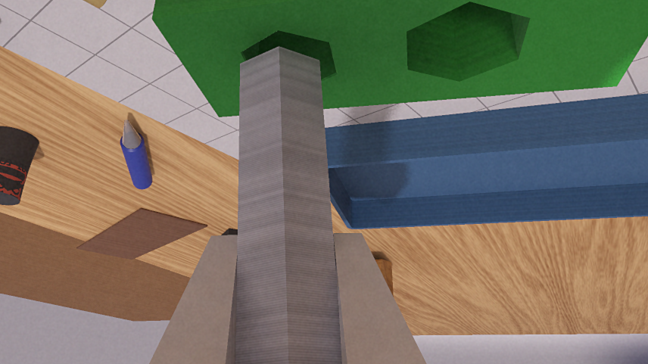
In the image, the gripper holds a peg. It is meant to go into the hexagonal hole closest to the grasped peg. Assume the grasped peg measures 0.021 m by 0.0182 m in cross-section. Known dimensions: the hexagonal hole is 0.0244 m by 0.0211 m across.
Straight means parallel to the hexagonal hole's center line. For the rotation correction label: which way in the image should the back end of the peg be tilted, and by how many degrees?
Left, 4°
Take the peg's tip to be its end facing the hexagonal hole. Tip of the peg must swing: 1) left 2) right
2
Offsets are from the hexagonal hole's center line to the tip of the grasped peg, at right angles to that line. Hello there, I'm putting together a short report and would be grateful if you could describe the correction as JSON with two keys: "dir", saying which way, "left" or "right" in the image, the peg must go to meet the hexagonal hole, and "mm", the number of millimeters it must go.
{"dir": "right", "mm": 2}
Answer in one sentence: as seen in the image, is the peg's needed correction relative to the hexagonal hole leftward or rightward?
Its needed correction is rightward.
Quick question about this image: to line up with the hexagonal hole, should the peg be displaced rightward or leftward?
It should be displaced rightward.
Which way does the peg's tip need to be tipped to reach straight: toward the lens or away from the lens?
Toward the lens, by 4°.
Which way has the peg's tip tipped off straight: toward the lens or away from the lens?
Away from the lens, by 4°.
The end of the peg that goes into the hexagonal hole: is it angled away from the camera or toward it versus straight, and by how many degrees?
Away from the camera, 4°
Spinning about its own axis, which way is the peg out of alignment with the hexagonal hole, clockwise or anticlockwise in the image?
It's out clockwise.
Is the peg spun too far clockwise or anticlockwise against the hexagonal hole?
clockwise
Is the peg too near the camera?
Yes
